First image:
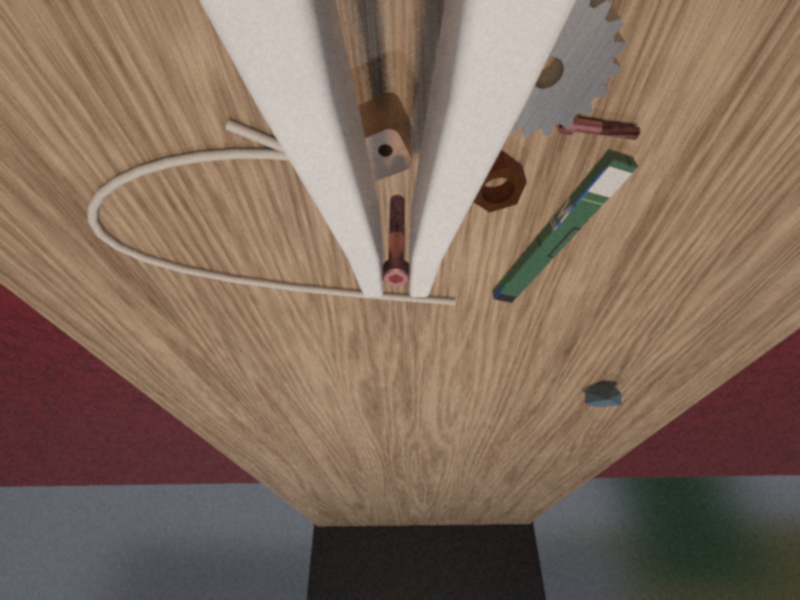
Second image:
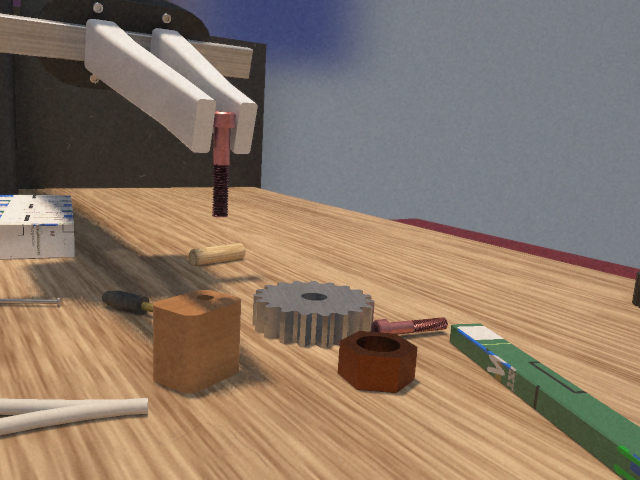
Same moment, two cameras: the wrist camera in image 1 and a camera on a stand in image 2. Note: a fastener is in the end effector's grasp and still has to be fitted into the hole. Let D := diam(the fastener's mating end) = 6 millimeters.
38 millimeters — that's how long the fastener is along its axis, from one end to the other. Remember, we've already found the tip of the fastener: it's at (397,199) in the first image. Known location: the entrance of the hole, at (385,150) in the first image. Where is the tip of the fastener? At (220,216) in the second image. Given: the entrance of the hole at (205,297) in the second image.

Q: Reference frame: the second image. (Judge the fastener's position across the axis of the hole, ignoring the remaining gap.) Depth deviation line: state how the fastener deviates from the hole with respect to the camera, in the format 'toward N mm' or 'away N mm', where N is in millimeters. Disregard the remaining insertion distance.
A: away 2 mm
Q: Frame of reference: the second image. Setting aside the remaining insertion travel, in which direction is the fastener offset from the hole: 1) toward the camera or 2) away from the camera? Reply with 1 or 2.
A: 2
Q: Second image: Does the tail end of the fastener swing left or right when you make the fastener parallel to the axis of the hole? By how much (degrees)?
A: 0°
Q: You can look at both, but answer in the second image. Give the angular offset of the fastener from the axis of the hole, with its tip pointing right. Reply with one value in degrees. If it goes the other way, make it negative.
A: 0
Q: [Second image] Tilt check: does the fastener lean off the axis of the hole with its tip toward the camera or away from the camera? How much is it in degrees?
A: Away, 2°
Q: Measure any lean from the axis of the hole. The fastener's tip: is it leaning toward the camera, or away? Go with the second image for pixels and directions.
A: away
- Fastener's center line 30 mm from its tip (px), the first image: (396,261)
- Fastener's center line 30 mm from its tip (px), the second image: (222,133)
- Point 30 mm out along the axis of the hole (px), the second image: (206,218)
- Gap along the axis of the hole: 31 mm
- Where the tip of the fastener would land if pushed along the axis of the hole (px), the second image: (217,296)
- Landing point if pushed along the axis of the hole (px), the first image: (397,150)
